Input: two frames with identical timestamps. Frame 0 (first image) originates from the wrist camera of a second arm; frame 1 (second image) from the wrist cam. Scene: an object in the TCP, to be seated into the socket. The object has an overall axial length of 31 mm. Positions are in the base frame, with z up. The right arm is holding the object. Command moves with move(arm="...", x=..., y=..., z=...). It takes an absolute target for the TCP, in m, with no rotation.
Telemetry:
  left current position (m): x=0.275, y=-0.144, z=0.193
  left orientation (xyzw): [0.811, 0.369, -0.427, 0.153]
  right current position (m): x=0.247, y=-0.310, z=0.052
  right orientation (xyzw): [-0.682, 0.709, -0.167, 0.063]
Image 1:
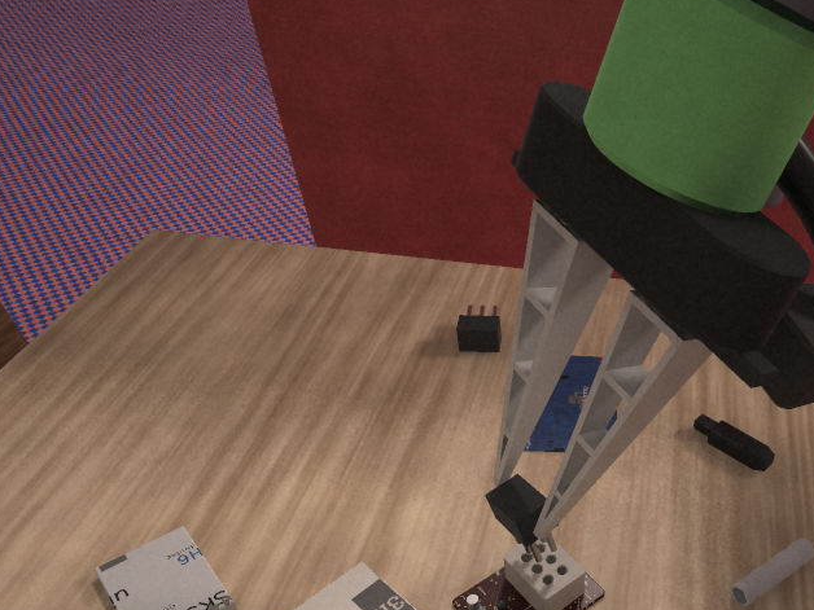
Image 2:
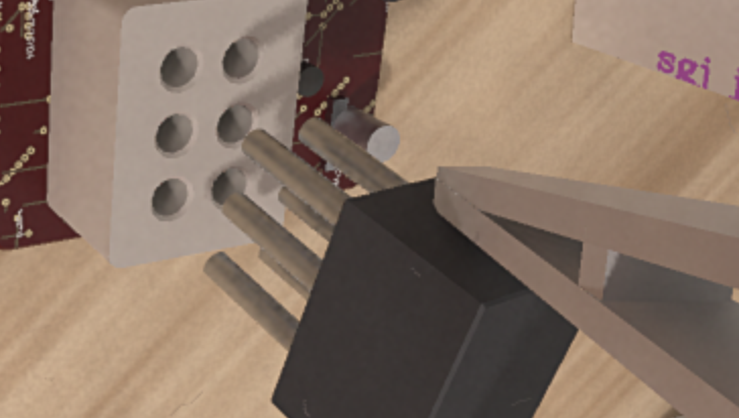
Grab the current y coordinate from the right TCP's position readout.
-0.310
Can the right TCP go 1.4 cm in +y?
move(arm="right", x=0.247, y=-0.296, z=0.052)
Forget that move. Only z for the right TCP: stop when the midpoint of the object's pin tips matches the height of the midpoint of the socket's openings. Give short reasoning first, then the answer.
Now at x=0.247, y=-0.310, z=0.052
Move by x=0.000, y=0.000, z=-0.010
x: 0.247 + 0.000 = 0.247
y: -0.310 + 0.000 = -0.310
z: 0.052 - 0.010 = 0.042
Final answer: move(arm="right", x=0.247, y=-0.310, z=0.042)
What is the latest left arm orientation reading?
[0.811, 0.369, -0.427, 0.153]
